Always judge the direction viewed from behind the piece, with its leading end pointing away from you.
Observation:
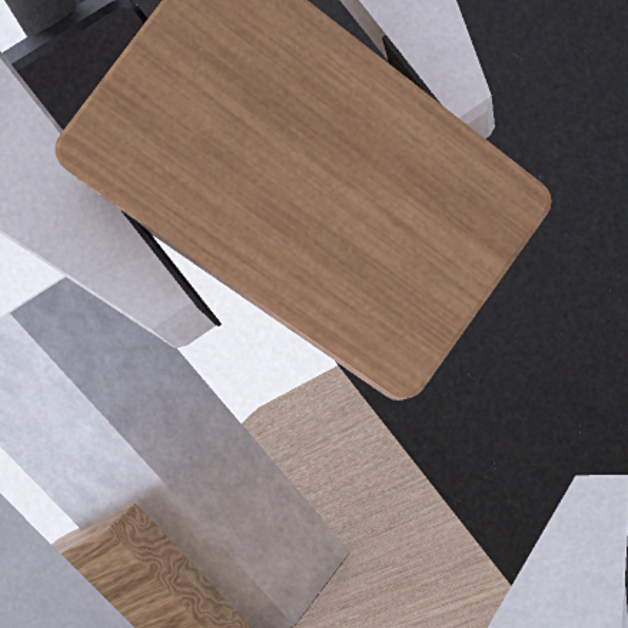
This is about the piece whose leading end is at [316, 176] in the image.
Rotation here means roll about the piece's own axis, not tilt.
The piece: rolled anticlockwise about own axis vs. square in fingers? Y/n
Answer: no
